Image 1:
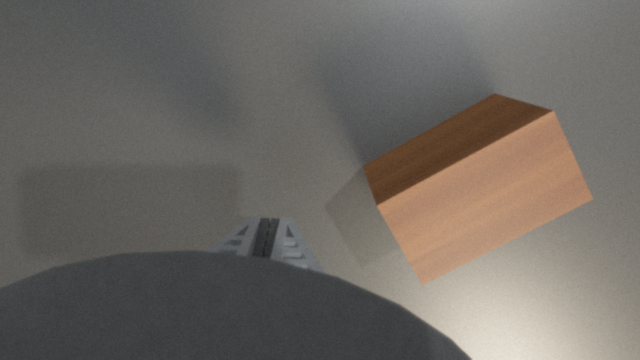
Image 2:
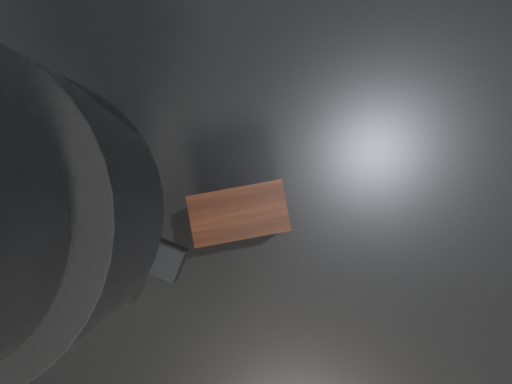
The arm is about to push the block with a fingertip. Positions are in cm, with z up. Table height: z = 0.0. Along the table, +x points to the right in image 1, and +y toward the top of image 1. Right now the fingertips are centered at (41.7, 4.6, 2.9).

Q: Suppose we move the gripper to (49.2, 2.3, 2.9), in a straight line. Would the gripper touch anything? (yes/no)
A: yes

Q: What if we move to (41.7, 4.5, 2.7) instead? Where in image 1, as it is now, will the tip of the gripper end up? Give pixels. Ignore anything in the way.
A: (271, 234)

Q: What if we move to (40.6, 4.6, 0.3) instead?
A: (241, 200)
